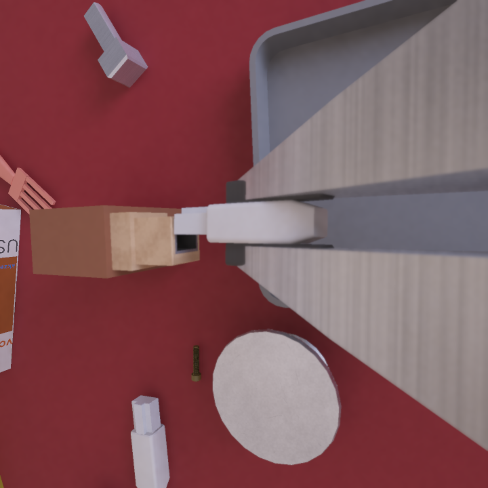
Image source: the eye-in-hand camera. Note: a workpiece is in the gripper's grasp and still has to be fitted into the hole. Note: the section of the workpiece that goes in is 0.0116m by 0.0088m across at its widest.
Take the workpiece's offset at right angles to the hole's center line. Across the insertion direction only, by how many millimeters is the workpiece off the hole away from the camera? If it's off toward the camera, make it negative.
-2.3 mm
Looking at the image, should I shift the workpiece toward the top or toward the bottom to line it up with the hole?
Shift it toward the bottom of the image.
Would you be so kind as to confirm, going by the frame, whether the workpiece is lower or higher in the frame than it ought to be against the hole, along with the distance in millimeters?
Higher, 5.3 mm
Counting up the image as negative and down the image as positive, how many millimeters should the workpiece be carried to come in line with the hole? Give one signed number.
+5.3 mm
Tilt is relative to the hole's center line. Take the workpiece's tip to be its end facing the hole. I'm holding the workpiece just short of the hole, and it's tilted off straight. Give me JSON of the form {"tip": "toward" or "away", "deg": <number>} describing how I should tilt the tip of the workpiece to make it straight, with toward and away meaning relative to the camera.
{"tip": "toward", "deg": 9}
